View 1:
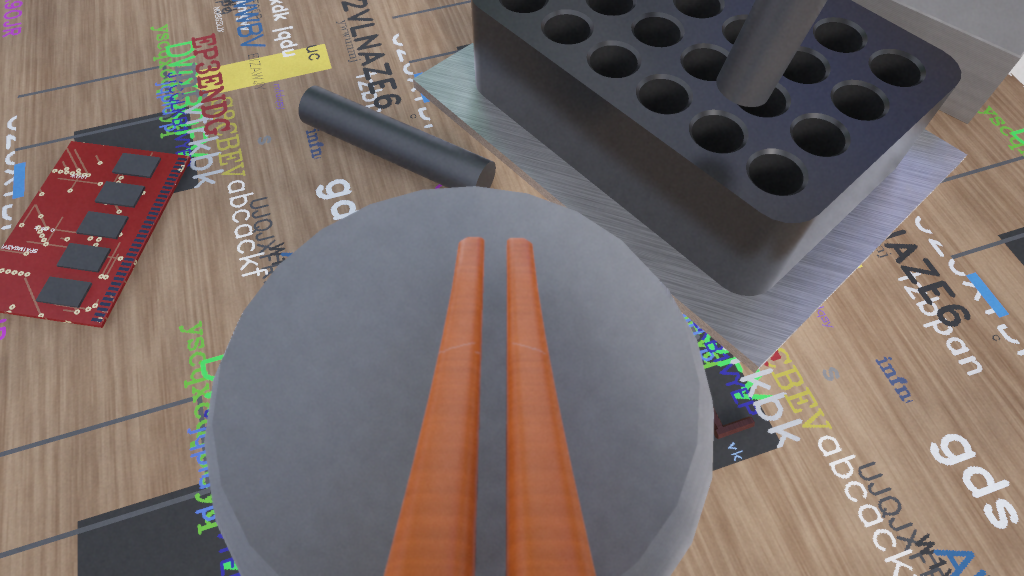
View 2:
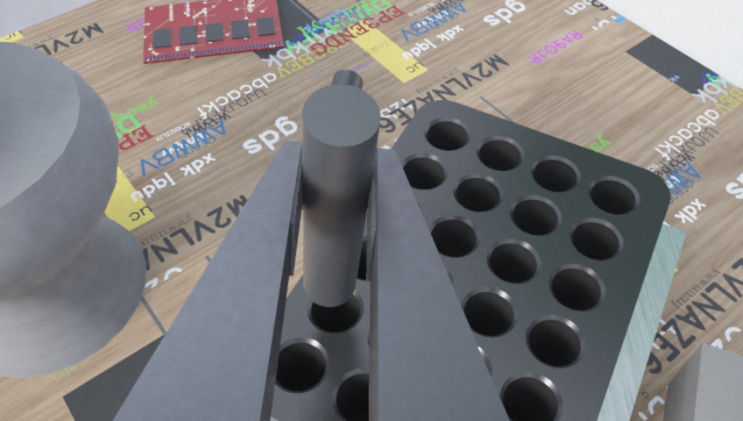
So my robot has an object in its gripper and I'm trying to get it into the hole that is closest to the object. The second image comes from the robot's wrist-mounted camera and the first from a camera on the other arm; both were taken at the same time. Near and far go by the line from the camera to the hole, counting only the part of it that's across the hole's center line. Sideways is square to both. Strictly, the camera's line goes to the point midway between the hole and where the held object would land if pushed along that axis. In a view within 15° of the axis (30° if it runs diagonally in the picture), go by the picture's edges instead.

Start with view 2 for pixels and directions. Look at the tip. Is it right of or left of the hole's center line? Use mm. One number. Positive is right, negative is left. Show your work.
Tip at (329, 282), hole at (335, 308)
Gap along the axis ≈ 18.8 mm
Pushed straight in, it lands at (332, 313)
Its miss has a component of 3.3 px left
Scale that way ≈ 3.15 px/mm
Offset = 3.3 / 3.15 = 1.0 mm
Answer: -1.0
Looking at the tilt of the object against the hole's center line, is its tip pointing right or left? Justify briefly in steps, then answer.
Tip at (329, 282)
50 mm back along its center line: (336, 192)
If it were straight, that would be at (319, 170)
The difference has a component of 14.9 px right
At about 4.27 px/mm, that's 14.9 / 4.27 = 3.5 mm
Its top leans asin(3.5 / 50) = 4° that way, so its tip points left
Answer: left
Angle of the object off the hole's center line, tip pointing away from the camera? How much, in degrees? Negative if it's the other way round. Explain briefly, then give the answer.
Tip at (329, 282)
50 mm back along its center line: (336, 192)
If it were straight, that would be at (319, 170)
The difference has a component of 21.5 px closer to the camera
At about 3.25 px/mm, that's 21.5 / 3.25 = 6.6 mm
Its top leans asin(6.6 / 50) = 8° that way, so its tip points farther from the camera
Answer: 8
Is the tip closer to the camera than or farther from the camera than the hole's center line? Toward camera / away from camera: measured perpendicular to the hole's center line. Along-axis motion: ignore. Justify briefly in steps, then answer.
View 2: tip at (329, 282), hole at (335, 308)
View 1: tip at (742, 87), hole at (718, 131)
Let g be the gap along the axis, d the offset away from view 2's camera, and s the offset to the right in view 2
s ≈ -1.1 mm
In view 2 it looks 7.7 mm out along the axis: 0.5 g + 0.87 d = 7.7
In view 1 it looks 13.1 mm out along the axis: 0.72 g - 0.12 d + 0.68 s = 13.1
Solving: g = 18.9 mm, d = -2.0 mm
Answer: closer
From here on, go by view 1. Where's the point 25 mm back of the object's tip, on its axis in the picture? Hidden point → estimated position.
(785, 10)
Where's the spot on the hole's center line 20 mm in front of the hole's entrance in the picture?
(737, 80)
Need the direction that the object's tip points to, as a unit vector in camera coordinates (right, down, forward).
[-0.15, 0.54, 0.83]
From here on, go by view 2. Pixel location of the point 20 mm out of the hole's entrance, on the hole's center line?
(332, 274)
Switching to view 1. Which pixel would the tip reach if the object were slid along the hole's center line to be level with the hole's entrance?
(724, 134)
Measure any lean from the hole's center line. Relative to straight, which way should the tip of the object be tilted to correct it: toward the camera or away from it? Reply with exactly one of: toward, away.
away
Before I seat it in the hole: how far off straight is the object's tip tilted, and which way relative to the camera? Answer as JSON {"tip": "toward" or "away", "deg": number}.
{"tip": "toward", "deg": 5}
